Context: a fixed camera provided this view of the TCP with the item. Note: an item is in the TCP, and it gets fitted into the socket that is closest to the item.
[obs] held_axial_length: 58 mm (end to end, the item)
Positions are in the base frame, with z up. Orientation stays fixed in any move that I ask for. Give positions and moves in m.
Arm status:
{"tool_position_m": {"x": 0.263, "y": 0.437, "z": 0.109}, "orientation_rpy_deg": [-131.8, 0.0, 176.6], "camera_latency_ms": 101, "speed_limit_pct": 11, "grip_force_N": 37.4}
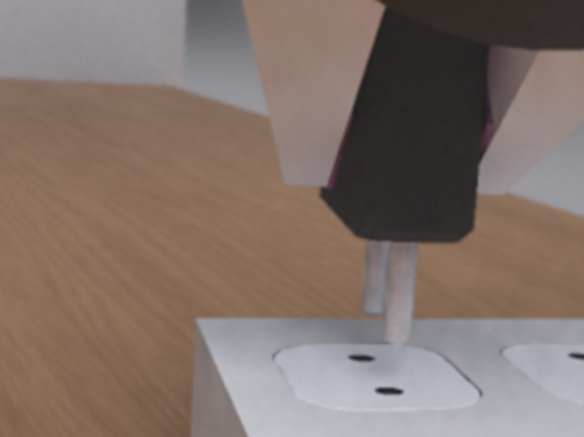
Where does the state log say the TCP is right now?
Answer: {"x": 0.263, "y": 0.437, "z": 0.109}
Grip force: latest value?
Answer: 37.4 N
